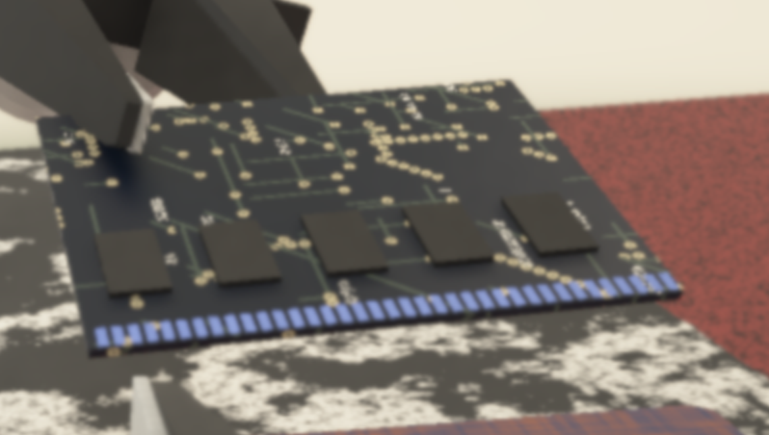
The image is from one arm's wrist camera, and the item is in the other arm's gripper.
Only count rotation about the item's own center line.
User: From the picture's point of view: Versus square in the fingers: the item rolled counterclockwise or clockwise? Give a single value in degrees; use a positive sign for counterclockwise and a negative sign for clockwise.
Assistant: 18

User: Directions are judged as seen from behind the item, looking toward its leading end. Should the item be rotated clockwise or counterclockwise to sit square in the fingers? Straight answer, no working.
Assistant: counterclockwise

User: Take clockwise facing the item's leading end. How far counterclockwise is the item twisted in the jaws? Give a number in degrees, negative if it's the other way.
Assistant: 18

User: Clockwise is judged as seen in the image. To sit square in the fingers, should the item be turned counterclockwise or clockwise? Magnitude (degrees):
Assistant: 18 degrees clockwise
